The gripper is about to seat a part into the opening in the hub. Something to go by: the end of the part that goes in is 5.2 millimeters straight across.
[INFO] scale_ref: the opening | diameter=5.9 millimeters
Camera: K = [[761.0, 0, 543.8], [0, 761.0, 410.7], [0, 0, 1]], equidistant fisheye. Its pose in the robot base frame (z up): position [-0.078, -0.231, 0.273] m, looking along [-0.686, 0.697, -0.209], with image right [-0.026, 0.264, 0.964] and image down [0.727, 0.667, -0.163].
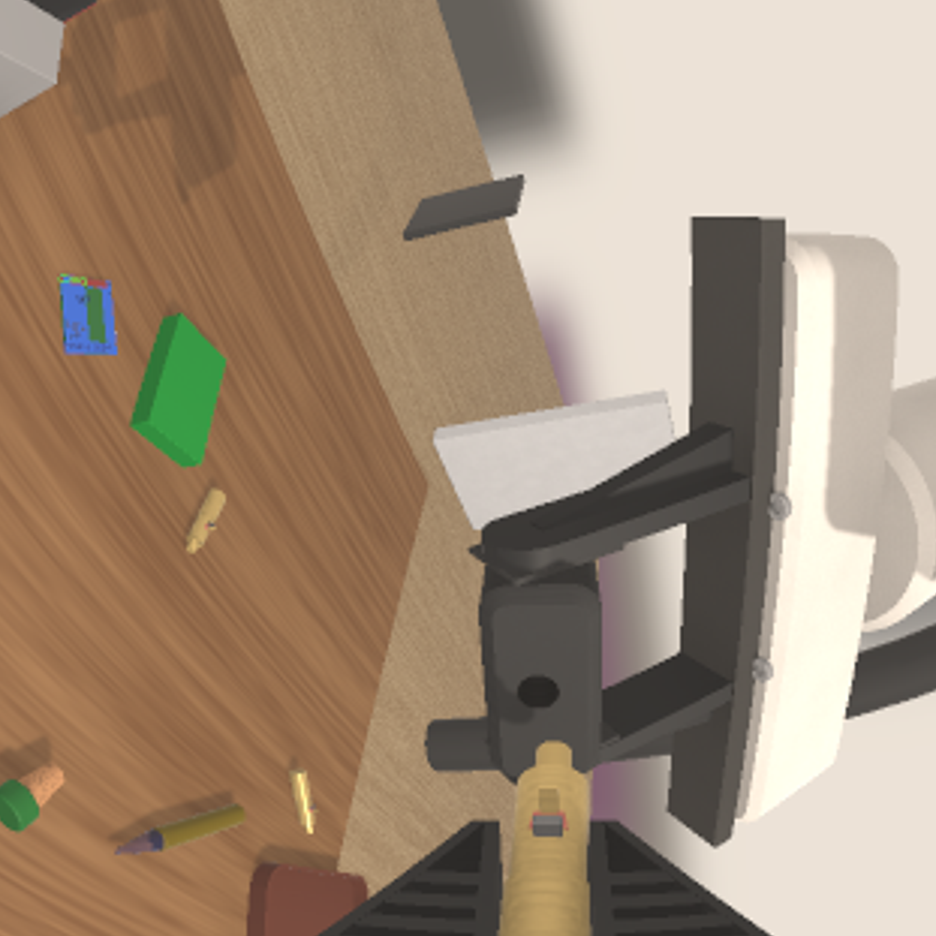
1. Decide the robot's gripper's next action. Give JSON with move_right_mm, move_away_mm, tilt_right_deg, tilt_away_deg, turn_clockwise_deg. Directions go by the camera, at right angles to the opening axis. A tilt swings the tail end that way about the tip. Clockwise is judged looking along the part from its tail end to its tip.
{"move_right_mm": -2.3, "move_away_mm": -6.7, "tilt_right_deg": 3, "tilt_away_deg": -8, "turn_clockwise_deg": 0}
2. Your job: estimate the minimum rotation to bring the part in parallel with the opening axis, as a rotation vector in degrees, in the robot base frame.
[-1, -4, -7]
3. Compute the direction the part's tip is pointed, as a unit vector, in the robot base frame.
[-0.91, 0.39, -0.09]
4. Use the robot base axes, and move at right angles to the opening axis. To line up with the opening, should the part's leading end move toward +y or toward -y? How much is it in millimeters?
6 mm -y
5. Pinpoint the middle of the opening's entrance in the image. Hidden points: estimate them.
(537, 692)
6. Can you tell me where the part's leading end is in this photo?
(554, 752)
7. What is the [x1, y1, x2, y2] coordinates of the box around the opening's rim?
[517, 676, 558, 708]
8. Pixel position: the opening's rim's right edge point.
(558, 692)
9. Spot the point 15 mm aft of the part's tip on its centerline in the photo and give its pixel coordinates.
(549, 836)
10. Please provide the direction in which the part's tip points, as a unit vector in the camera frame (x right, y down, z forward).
[0.05, -0.39, 0.92]
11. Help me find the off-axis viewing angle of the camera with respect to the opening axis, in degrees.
36
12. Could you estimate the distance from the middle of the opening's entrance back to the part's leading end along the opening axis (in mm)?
6
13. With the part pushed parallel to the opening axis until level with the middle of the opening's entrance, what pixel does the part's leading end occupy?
(553, 728)
